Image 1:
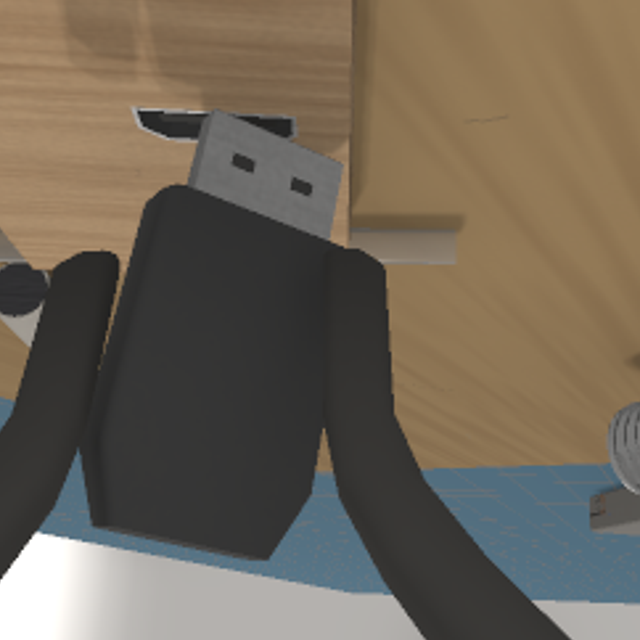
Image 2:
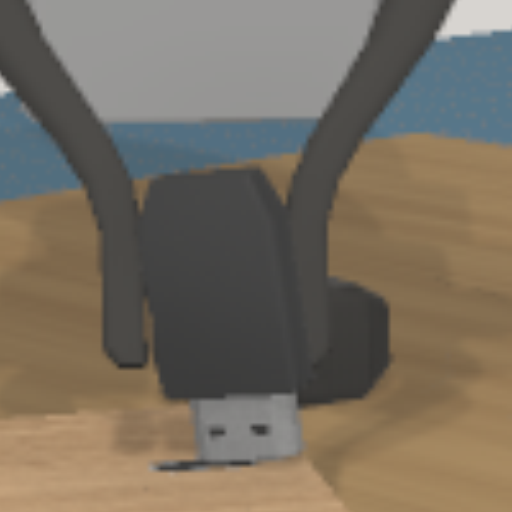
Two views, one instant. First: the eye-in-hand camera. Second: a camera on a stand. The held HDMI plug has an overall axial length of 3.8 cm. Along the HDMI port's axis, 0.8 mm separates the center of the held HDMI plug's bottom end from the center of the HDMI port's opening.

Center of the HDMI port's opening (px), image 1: [217, 127]
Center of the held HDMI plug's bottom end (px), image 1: [271, 143]
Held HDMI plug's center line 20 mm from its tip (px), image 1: [227, 338]
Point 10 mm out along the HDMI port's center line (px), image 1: [205, 222]
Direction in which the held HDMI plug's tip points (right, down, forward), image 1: [0.16, -0.91, 0.37]
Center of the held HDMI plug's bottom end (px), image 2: [249, 457]
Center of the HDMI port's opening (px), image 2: [208, 464]
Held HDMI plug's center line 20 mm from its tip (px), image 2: [225, 309]
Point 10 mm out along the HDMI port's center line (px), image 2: [205, 389]
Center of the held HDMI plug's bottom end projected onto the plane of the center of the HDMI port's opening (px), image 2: [249, 463]
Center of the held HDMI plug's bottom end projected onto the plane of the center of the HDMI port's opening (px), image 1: [272, 136]

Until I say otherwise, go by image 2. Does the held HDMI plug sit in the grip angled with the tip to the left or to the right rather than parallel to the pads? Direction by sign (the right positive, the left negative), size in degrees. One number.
10

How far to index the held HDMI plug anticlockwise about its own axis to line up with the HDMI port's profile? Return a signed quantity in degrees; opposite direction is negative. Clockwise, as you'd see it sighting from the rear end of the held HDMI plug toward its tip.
31

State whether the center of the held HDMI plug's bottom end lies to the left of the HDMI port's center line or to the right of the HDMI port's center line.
Right

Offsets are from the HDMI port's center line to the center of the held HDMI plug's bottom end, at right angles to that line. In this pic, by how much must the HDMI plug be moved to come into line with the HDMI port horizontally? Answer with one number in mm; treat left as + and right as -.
+5.3 mm

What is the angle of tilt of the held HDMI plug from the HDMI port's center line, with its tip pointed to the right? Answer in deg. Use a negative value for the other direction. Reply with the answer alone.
6

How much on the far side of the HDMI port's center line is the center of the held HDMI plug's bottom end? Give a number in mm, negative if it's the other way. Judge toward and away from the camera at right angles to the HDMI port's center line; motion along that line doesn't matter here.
-0.3

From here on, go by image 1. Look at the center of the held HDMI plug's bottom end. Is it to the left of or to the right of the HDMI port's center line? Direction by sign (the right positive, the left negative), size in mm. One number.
5.3
